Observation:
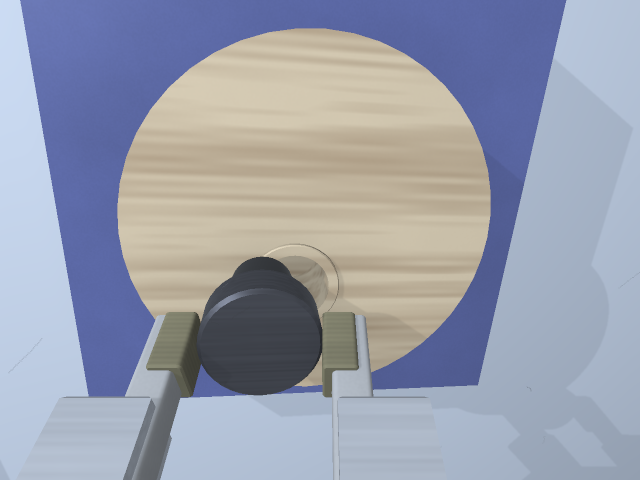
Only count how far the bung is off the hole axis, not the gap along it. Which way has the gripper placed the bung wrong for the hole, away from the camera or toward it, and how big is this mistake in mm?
Toward the camera, 2.1 mm.
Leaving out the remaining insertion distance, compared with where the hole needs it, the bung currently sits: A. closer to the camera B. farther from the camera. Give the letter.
A
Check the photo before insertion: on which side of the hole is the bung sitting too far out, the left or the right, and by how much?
The left, 10.4 mm
